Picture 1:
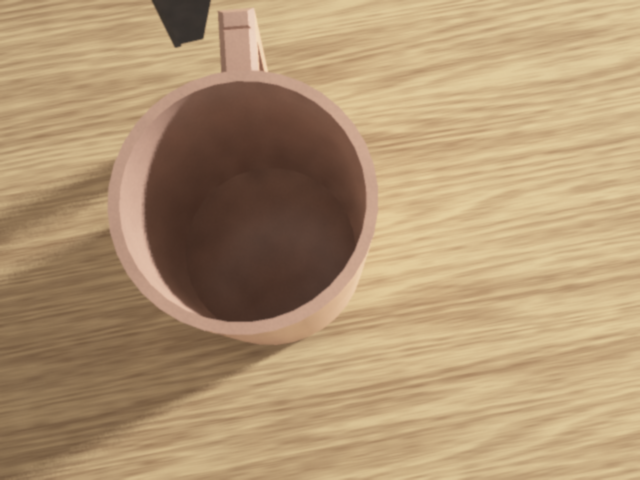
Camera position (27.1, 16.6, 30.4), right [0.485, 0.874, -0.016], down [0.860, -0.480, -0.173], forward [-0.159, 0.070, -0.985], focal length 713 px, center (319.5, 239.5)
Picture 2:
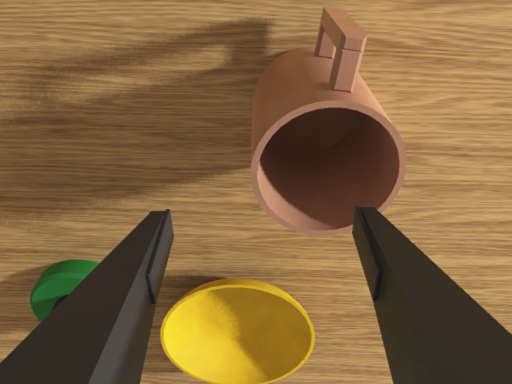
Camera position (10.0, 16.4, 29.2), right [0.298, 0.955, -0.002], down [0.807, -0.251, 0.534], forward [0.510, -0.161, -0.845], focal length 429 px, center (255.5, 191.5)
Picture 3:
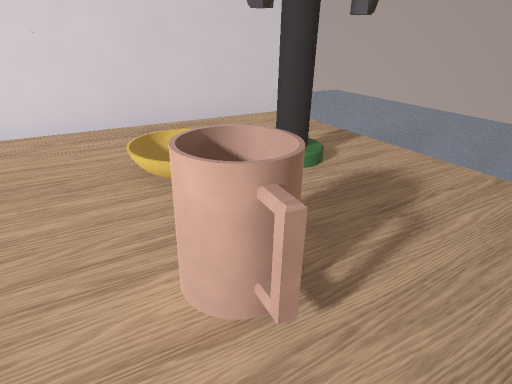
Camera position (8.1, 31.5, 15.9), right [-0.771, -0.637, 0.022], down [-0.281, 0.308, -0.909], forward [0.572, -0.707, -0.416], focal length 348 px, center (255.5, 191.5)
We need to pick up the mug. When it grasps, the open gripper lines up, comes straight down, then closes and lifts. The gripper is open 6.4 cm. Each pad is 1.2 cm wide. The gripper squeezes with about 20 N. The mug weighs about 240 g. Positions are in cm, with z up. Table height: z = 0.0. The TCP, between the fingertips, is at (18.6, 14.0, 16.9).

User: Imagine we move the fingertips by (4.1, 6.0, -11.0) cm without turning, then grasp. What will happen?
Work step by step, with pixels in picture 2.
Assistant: Open fingertips: (323, 142) and (431, 139)
Their height above the table: 6.0 cm
Way in: clear.
The fingers overlap it by 4.1 cm from their tips.
Width at the pads: 0.4 cm
Once gripped, the pads press on it head-on.
Weight: about 240 g
Center of mass: (317, 119), 3.8 cm horizontally from the middle of where it's gripped
The pads can hold that.
Answer: It's held firmly, and lifts cleanly.
